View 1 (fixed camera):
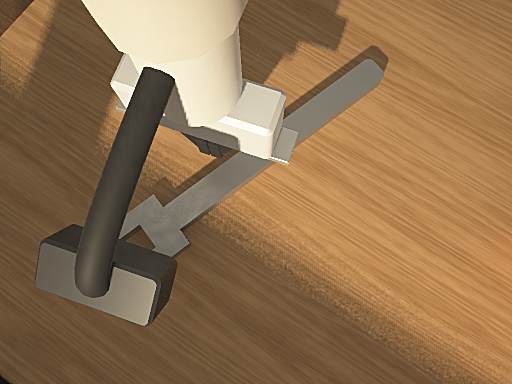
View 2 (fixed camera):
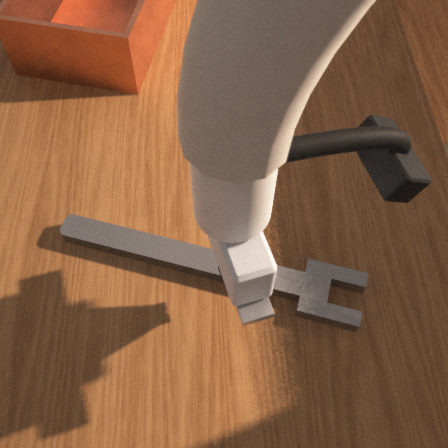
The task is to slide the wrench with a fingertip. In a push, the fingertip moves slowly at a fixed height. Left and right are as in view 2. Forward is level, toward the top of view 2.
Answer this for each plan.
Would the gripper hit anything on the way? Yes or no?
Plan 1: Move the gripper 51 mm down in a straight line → Yes
